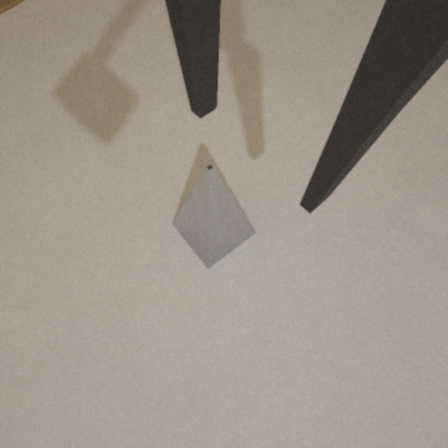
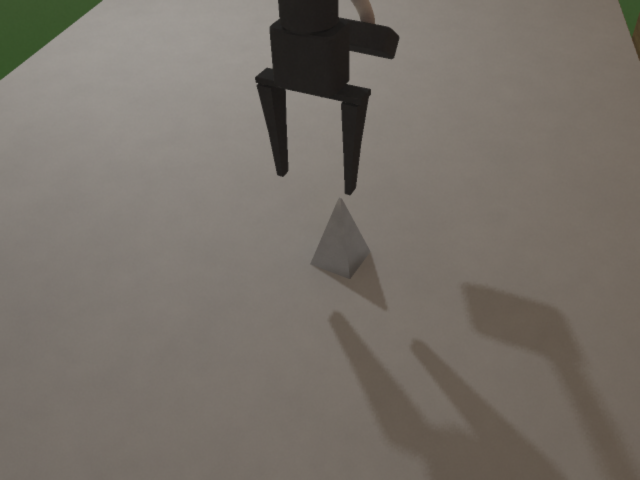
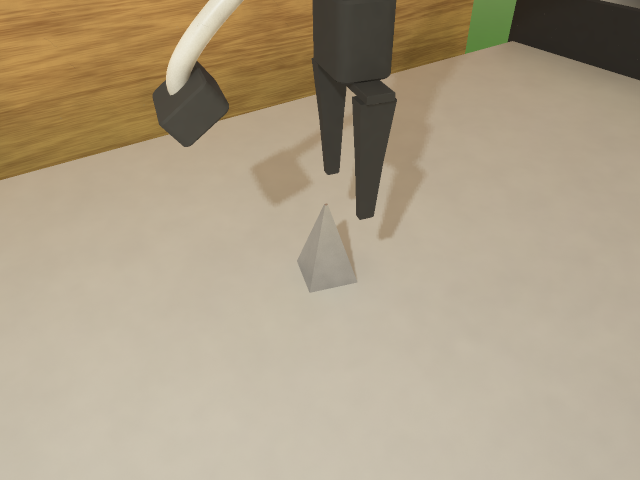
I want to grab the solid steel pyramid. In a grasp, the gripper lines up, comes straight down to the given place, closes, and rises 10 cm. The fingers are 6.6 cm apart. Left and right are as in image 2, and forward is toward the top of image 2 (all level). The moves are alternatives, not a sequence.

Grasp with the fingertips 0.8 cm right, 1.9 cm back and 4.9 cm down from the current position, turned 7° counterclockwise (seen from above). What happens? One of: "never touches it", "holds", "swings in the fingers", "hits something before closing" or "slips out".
never touches it

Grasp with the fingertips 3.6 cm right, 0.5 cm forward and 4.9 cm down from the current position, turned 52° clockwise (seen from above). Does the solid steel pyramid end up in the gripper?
No

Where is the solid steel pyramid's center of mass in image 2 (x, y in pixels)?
(340, 243)

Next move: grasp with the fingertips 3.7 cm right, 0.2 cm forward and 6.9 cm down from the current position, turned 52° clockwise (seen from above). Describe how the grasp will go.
It slips out as the fingers close.

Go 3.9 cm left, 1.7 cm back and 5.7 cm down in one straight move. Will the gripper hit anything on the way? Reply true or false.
false

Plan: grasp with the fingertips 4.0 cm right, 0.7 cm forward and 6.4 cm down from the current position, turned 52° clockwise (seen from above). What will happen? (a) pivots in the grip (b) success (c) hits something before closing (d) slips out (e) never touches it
d

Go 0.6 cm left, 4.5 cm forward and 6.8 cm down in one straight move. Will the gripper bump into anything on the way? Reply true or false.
true

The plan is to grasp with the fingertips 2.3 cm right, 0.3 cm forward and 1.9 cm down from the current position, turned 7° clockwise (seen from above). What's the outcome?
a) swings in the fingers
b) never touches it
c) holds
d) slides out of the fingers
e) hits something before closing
b

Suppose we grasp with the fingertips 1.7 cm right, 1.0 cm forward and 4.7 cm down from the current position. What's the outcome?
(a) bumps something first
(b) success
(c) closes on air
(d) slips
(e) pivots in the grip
b

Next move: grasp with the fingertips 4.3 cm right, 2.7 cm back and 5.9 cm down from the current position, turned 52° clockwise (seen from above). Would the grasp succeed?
No.

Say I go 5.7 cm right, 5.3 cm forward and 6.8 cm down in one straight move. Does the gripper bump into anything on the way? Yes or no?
No

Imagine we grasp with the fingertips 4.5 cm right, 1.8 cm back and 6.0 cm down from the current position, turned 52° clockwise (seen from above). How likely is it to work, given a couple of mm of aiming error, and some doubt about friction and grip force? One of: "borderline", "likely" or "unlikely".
unlikely
